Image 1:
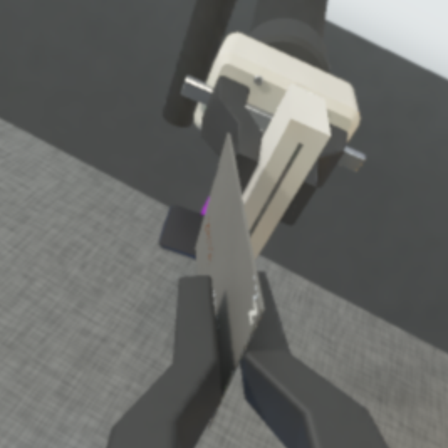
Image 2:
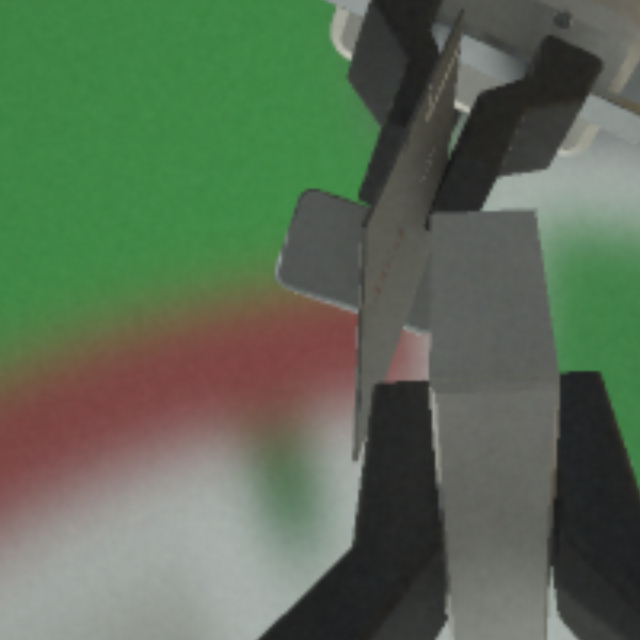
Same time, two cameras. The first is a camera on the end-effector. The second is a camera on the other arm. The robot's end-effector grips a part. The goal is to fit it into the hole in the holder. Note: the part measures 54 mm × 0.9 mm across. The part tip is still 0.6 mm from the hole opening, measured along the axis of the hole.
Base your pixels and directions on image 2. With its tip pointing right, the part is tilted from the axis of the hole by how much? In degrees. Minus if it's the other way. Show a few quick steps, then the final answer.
Tip at (358, 358)
50 mm back along its center line: (419, 201)
If it were straight, that would be at (373, 198)
The difference has a component of 46.1 px right
At about 4.77 px/mm, that's 46.1 / 4.77 = 9.7 mm
Its back end leans asin(9.7 / 50) = 11° that way, so its tip points left
Answer: -11
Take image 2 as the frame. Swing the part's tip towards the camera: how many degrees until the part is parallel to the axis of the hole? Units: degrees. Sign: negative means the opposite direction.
0
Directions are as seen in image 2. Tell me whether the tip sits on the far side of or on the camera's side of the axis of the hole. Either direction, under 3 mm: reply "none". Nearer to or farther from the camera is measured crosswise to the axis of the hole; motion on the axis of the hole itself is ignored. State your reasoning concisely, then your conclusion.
Tip at (358, 358), hole at (486, 380)
Gap along the axis ≈ 0.6 mm
Pushed straight in, it lands at (358, 360)
Its miss has a component of 17.7 px towards the camera
Scale that way ≈ 4.3 px/mm
Offset = 17.7 / 4.3 = 4.1 mm
Answer: Camera's side
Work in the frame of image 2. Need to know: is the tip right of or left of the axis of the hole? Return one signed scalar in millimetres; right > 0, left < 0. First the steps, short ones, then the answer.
Tip at (358, 358), hole at (486, 380)
Gap along the axis ≈ 0.6 mm
Pushed straight in, it lands at (358, 360)
Its miss has a component of 128.5 px left
Scale that way ≈ 5.86 px/mm
Offset = 128.5 / 5.86 = 21.9 mm
Answer: -21.9
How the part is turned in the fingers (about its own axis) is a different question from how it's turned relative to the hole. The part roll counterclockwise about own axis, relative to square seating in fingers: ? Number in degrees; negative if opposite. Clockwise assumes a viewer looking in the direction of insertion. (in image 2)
-16
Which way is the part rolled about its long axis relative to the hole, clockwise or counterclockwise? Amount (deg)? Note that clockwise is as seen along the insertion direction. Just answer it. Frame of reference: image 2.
8° counterclockwise
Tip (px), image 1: (211, 195)
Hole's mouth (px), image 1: (267, 203)
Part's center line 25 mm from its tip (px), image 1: (215, 234)
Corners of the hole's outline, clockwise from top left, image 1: (298, 143), (303, 145), (241, 253), (237, 252)
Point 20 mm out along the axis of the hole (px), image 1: (265, 232)
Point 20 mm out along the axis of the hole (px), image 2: (482, 307)
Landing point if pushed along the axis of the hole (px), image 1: (211, 194)
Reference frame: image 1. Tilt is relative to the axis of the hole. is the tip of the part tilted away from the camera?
no
